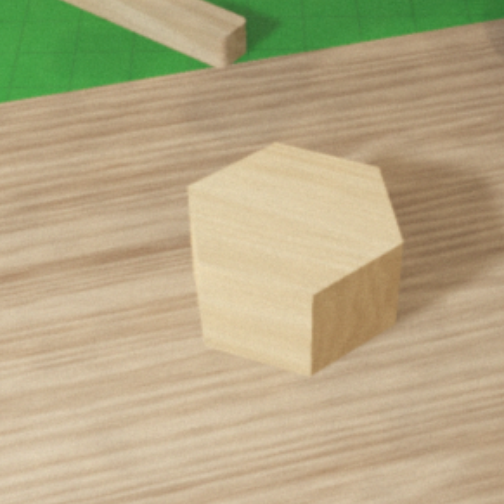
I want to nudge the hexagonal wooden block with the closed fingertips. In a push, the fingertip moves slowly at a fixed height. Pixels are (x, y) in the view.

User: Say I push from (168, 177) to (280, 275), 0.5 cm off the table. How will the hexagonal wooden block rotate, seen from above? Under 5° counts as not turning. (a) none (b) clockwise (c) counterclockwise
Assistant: a
